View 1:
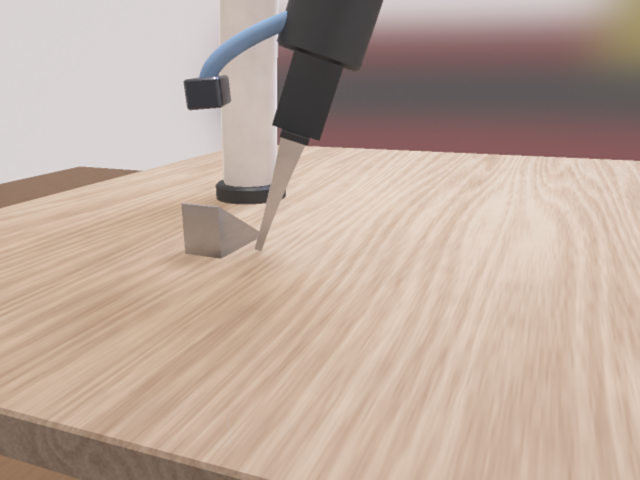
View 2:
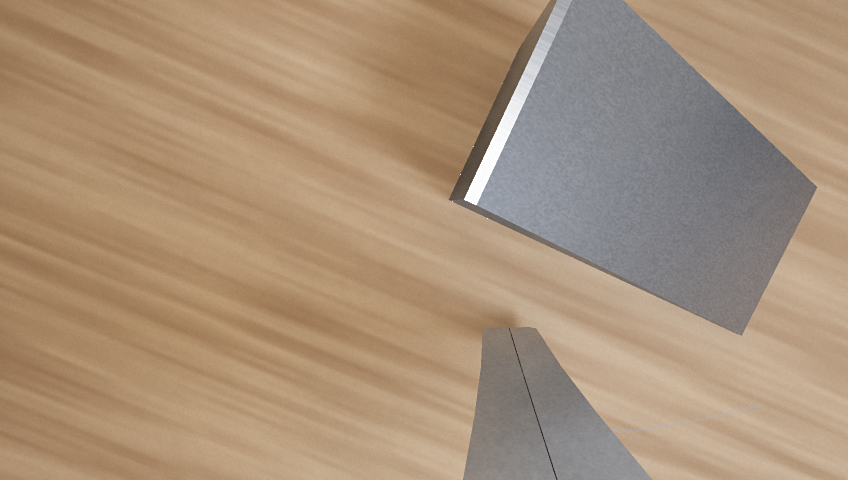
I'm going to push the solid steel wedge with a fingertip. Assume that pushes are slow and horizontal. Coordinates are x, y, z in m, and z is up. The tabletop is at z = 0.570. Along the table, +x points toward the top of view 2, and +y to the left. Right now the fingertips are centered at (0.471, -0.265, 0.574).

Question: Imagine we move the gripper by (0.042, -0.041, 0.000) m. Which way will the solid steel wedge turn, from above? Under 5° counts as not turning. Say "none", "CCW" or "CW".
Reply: CCW
